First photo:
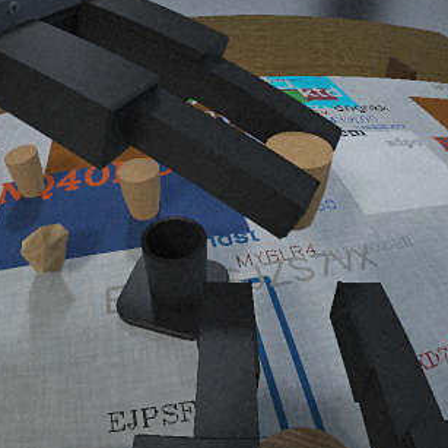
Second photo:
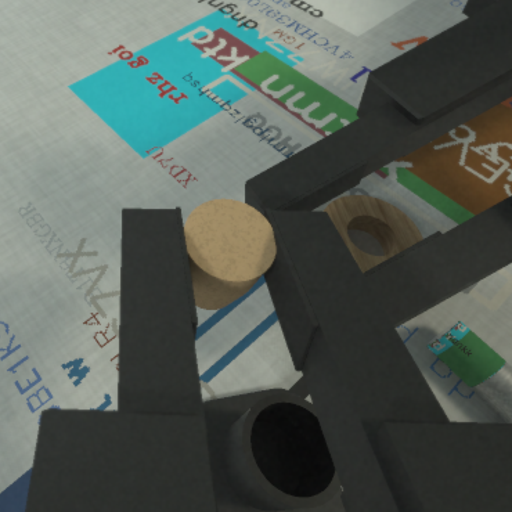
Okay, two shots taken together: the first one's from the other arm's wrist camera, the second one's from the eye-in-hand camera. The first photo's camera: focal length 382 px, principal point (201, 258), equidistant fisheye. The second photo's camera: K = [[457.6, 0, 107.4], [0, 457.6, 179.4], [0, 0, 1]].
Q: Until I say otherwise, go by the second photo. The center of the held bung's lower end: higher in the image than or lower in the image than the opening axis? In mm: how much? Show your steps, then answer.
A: Leading end at (208, 283), opening at (292, 447)
Gap along the axis ≈ 12.3 mm
Pushed straight in, it lands at (202, 299)
Its miss has a component of 148.7 px toward the top of the picture
Scale that way ≈ 3.79 px/mm
Offset = 148.7 / 3.79 = 39.2 mm
So: higher, 39.2 mm

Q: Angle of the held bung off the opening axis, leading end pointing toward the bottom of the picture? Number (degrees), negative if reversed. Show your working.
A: Leading end at (208, 283)
20 mm back along its center line: (222, 252)
If it were straight, that would be at (220, 249)
The difference has a component of 3.5 px toward the bottom of the picture
At about 3.64 px/mm, that's 3.5 / 3.64 = 1.0 mm
Its back end leans asin(1.0 / 20) = 3° that way, so its leading end points toward the top of the picture
So: -3
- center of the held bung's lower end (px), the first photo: (292, 215)
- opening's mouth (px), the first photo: (173, 238)
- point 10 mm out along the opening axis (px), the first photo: (171, 219)
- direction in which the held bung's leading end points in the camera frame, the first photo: [0.07, 0.66, 0.75]
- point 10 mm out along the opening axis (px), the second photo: (305, 441)
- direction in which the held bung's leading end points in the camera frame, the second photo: [0.00, 0.56, 0.83]
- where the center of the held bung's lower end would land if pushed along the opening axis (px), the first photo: (287, 239)

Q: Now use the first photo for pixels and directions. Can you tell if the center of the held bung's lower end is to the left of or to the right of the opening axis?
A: right

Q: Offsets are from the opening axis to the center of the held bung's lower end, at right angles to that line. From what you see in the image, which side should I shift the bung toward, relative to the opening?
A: The left
